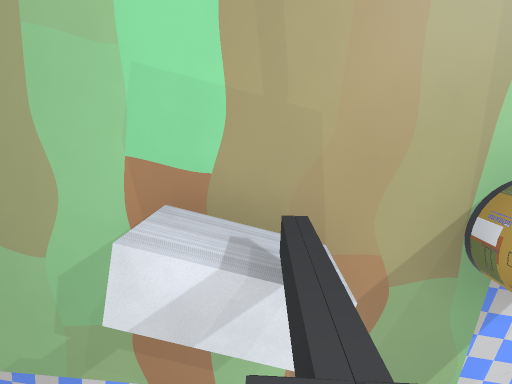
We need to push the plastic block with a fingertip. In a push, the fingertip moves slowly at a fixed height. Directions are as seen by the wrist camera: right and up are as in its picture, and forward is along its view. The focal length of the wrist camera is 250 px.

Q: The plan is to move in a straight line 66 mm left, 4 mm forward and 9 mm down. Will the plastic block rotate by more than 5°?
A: Yes.
